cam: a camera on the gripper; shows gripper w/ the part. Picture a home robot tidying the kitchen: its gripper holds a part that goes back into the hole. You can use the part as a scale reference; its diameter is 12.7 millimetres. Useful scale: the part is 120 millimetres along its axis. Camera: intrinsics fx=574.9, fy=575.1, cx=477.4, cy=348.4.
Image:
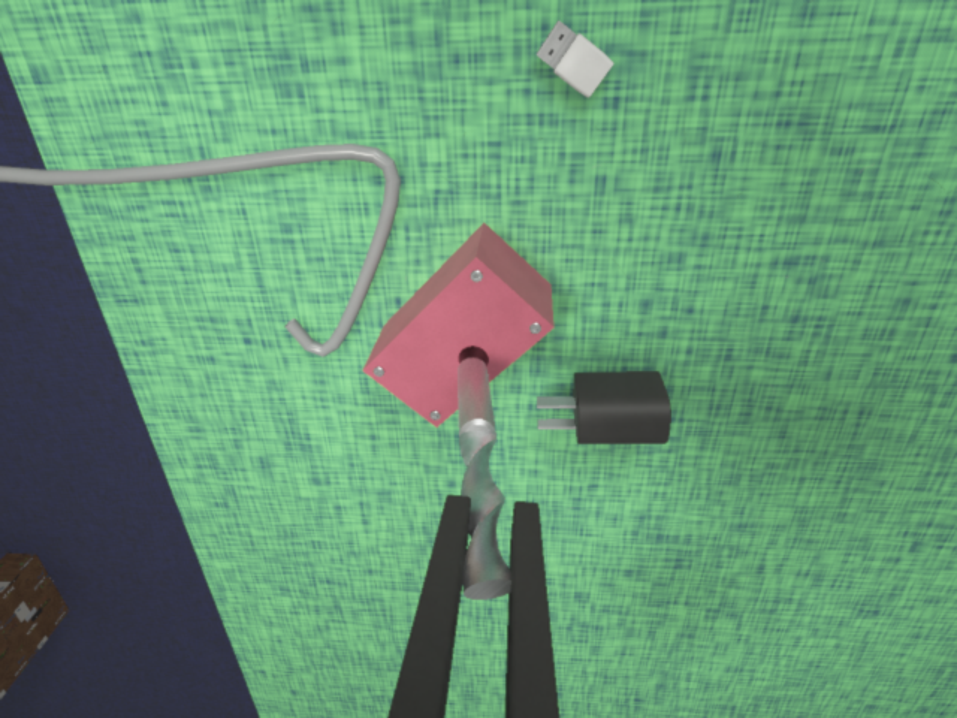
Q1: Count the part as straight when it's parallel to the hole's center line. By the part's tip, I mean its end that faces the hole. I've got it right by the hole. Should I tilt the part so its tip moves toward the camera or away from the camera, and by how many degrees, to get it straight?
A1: Tip toward the camera, 8.5°

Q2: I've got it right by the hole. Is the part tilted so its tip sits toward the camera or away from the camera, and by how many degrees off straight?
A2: Tip away from the camera, 8.5°

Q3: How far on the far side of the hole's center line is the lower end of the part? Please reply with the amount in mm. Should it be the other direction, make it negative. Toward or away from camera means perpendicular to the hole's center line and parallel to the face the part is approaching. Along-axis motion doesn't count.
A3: 1.3

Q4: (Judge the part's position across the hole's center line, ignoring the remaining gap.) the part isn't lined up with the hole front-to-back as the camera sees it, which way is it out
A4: back, away from the camera

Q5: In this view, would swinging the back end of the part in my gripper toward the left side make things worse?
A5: No

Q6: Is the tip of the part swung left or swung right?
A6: It's swung left.
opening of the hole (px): (473, 359)
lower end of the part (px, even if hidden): (472, 370)
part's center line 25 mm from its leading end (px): (474, 397)
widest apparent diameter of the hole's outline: 31 px
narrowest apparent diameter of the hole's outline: 26 px
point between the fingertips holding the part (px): (490, 519)
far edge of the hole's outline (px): (471, 372)
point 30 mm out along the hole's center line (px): (466, 399)
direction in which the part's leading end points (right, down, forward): [-0.04, -0.38, 0.92]
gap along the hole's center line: 6.9 mm
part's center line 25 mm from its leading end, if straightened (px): (466, 404)
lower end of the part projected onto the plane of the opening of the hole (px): (473, 361)
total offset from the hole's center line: 1.4 mm
